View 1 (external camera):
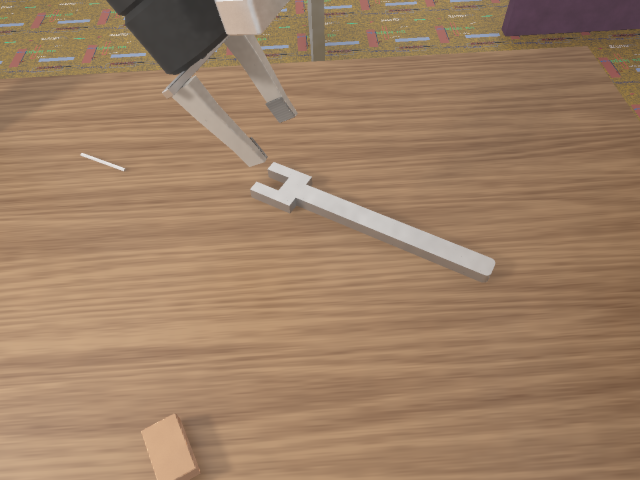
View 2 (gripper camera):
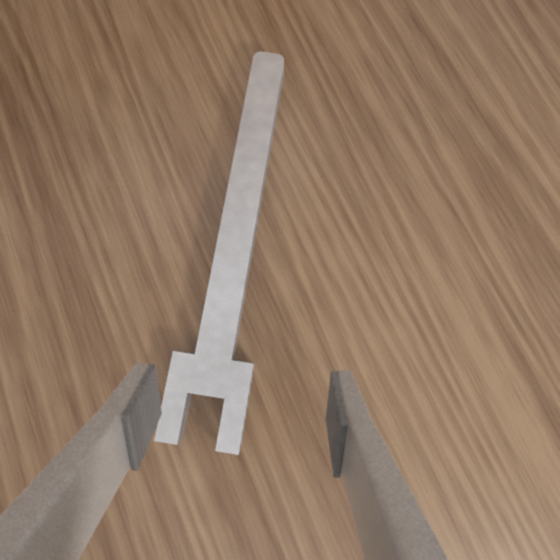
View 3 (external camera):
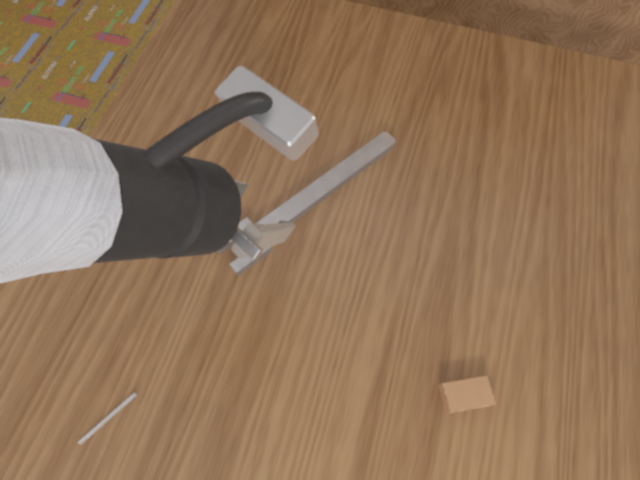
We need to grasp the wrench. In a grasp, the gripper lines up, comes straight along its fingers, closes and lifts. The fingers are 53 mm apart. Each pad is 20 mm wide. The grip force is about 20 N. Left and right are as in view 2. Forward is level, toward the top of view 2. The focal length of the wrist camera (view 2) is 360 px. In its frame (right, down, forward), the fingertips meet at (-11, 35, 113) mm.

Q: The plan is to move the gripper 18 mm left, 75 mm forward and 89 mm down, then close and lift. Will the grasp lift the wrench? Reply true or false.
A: true

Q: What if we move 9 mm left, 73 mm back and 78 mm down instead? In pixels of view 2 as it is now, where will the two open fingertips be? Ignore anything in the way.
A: (183, 530) and (292, 533)

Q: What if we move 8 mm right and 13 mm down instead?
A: (192, 385) and (344, 390)

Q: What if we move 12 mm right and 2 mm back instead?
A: (197, 397) and (366, 403)

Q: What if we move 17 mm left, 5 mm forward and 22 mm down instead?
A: (133, 368) and (273, 373)

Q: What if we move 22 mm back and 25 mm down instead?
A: (176, 444) and (320, 449)

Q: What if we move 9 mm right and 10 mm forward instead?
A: (188, 357) and (354, 363)

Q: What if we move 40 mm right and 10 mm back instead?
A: (286, 422) and (457, 428)

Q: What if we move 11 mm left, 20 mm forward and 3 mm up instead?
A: (125, 323) and (292, 329)
